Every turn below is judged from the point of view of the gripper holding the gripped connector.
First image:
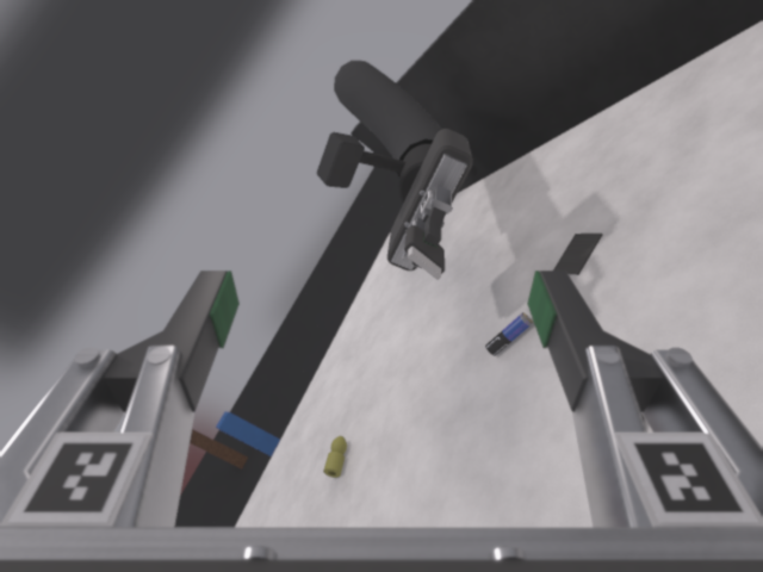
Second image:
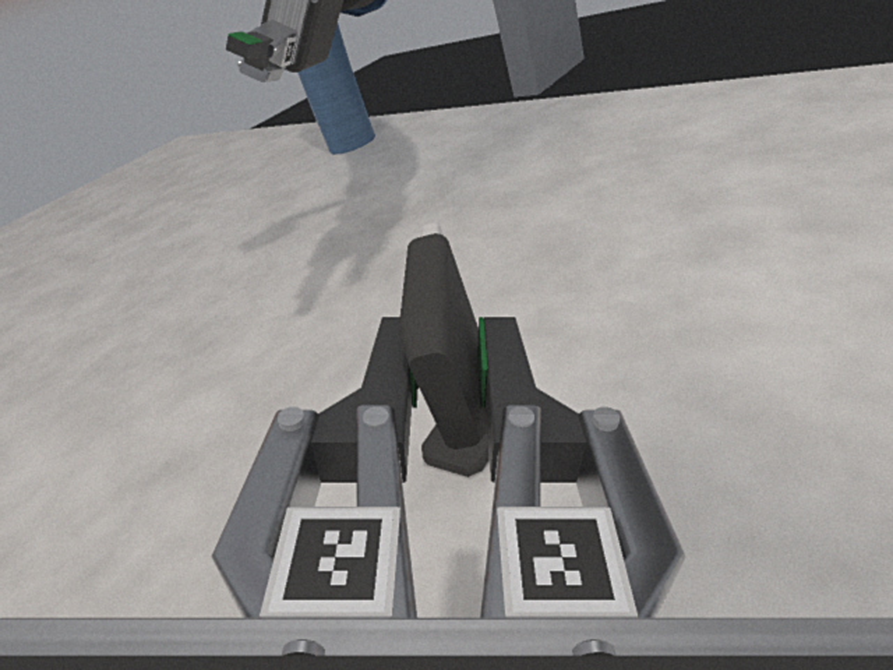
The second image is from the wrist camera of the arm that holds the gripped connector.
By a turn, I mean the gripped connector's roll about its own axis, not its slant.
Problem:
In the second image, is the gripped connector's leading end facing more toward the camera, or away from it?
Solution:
away
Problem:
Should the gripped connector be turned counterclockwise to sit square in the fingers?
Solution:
no
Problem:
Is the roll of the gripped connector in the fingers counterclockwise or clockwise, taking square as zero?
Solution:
counterclockwise
